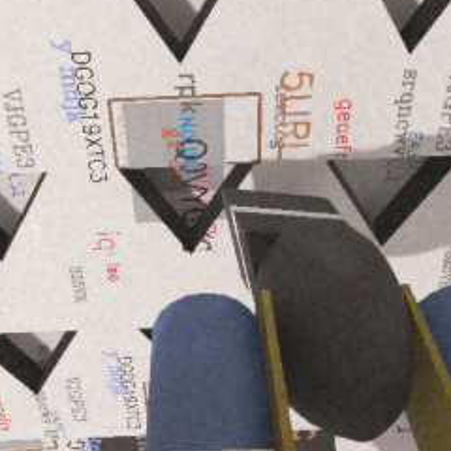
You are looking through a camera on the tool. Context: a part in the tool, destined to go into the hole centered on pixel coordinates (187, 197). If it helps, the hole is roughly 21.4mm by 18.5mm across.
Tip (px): (261, 219)
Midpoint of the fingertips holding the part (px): (331, 330)
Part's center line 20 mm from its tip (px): (319, 310)
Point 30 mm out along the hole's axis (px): (189, 347)
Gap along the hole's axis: 5.1 mm
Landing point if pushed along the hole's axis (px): (258, 199)
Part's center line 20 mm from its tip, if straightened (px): (276, 318)

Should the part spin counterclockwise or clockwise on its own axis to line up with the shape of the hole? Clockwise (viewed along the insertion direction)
Counterclockwise

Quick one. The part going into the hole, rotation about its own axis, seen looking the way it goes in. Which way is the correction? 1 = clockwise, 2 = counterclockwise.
2

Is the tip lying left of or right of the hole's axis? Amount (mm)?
11.2 mm right

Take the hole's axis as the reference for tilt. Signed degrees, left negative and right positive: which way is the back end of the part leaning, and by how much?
+17°

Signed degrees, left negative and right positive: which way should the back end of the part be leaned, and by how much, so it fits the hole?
-17°

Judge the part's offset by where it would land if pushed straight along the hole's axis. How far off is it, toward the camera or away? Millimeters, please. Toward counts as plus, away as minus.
-1.4 mm

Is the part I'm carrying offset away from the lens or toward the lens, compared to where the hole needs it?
It's offset away from the lens.
